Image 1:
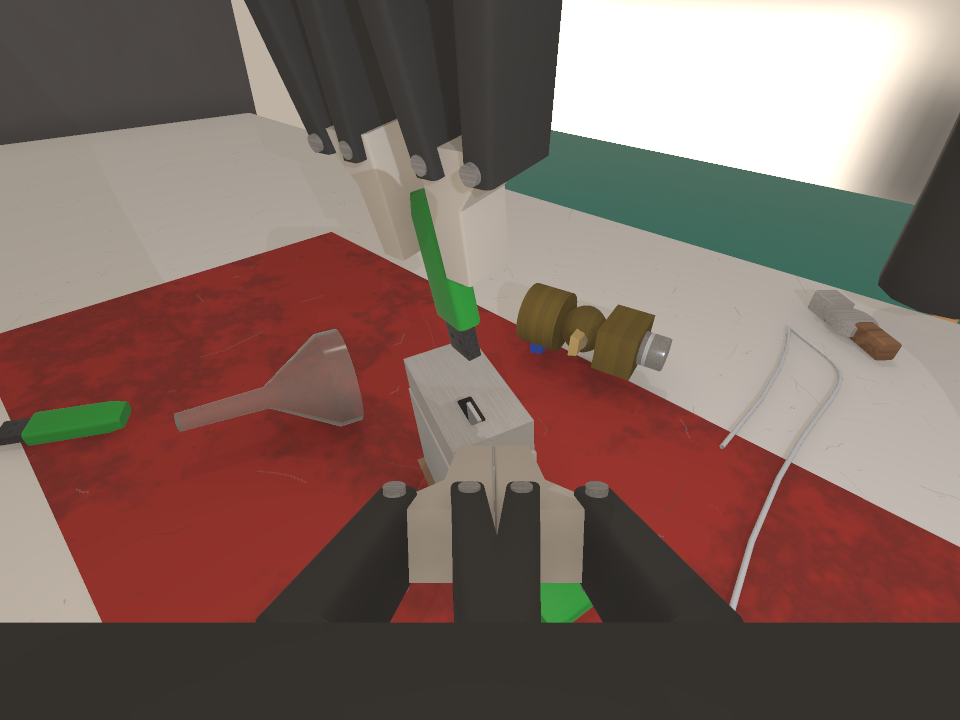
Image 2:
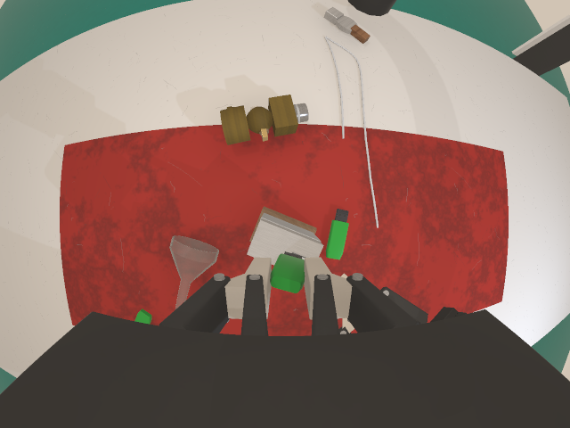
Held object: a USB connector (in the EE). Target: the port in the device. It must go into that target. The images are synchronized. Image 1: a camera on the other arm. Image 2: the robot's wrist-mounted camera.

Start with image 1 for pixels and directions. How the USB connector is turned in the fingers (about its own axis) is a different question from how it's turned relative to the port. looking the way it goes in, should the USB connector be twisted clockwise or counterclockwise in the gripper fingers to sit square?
counterclockwise
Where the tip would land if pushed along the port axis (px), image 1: (471, 392)
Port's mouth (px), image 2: (298, 258)
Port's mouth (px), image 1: (471, 410)
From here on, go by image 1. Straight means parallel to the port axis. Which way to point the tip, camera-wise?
Away from the camera.
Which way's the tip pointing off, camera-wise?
Toward the camera.
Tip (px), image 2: (292, 256)
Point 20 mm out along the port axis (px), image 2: (301, 266)
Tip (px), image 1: (466, 350)
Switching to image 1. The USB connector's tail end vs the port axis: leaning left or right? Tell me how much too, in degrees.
6 deg left
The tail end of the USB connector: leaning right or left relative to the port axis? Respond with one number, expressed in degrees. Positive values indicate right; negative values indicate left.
-6
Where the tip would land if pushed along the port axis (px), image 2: (291, 250)
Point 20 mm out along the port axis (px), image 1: (465, 363)
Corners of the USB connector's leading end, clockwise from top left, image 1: (451, 346), (463, 340), (481, 355), (469, 361)
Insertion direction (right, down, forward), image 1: [0.07, 0.77, 0.63]
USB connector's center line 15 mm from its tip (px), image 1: (456, 309)
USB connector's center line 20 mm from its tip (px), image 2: (290, 265)
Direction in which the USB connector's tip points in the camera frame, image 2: [0.10, -0.10, 0.99]
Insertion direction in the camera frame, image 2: [-0.04, -0.08, 1.00]
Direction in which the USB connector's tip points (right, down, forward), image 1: [0.17, 0.81, 0.56]
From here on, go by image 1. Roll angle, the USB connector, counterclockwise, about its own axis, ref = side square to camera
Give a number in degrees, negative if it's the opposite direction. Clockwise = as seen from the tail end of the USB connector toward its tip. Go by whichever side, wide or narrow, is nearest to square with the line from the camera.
+22
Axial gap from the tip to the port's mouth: 18 mm
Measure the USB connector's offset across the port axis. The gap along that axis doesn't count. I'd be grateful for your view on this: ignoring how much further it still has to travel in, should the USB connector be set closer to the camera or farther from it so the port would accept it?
closer
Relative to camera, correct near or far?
Near
